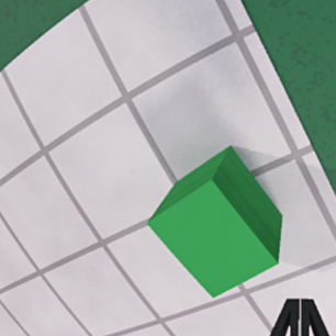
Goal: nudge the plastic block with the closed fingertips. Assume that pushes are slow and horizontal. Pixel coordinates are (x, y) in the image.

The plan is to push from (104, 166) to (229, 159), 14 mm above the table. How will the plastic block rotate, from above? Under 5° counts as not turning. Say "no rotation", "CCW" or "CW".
CW
